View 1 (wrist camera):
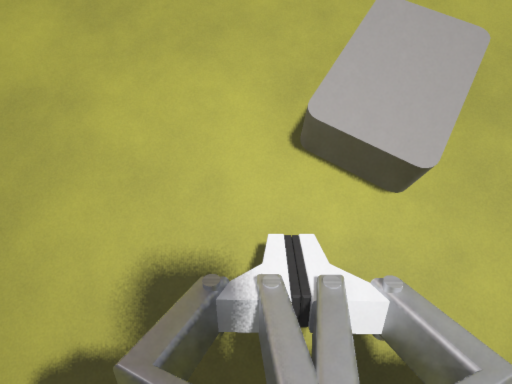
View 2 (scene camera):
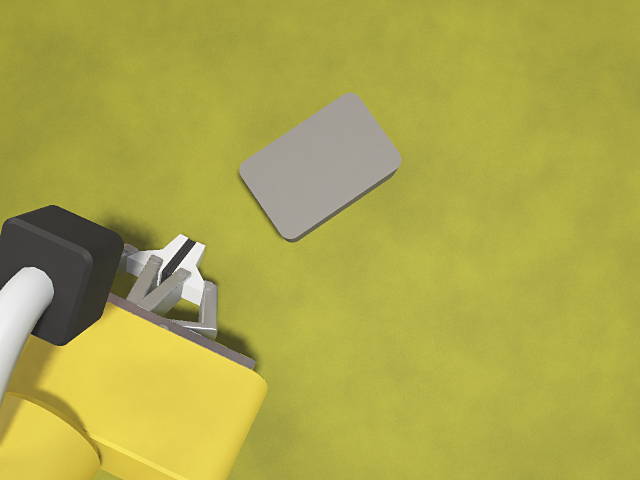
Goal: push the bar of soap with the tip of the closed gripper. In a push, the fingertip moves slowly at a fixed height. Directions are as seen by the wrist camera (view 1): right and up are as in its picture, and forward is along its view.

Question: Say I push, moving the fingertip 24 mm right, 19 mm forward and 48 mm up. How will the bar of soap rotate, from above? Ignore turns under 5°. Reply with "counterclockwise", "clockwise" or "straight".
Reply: clockwise

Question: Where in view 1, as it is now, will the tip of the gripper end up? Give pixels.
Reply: (344, 121)

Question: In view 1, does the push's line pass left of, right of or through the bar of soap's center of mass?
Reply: Left of it

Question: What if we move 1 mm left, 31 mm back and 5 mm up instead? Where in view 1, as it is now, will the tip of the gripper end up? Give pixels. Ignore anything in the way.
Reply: (302, 251)

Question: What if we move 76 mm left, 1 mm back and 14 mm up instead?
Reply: (67, 208)

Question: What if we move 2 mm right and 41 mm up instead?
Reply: (295, 127)
